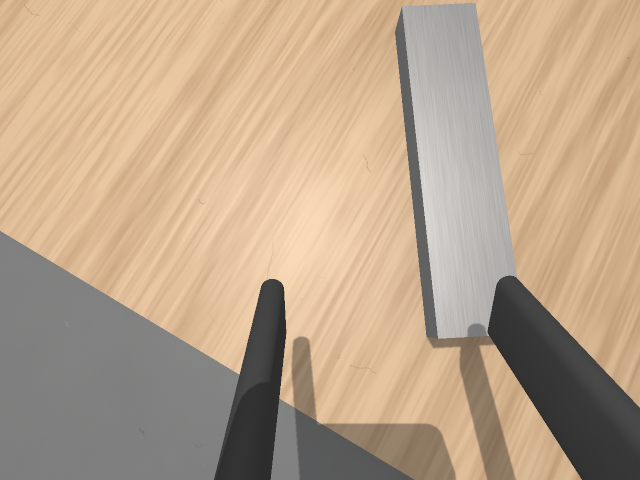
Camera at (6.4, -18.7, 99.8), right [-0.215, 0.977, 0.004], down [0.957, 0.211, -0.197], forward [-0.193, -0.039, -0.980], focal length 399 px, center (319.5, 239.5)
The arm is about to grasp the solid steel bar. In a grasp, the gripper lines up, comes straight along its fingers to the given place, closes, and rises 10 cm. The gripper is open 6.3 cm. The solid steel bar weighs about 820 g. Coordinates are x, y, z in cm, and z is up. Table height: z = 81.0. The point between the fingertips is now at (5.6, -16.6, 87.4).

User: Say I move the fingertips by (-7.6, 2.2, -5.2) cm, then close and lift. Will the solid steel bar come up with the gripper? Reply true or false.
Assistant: true

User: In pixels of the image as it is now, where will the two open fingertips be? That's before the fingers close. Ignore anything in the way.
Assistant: (377, 161) and (511, 159)

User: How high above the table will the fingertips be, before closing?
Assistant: 1.2 cm

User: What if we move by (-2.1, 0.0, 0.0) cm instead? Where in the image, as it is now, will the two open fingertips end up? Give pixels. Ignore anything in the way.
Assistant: (300, 244) and (499, 241)

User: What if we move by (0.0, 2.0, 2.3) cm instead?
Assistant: (355, 324) and (607, 321)

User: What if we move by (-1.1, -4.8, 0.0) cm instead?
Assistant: (145, 243) and (345, 240)

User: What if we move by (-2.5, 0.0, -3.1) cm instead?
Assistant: (306, 249) and (465, 247)

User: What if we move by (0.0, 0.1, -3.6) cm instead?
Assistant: (294, 312) and (454, 310)

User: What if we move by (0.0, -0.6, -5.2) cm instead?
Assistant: (281, 309) and (426, 307)

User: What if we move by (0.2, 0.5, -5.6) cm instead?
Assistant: (306, 319) and (448, 317)

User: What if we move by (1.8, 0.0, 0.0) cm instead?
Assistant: (271, 370) and (482, 367)
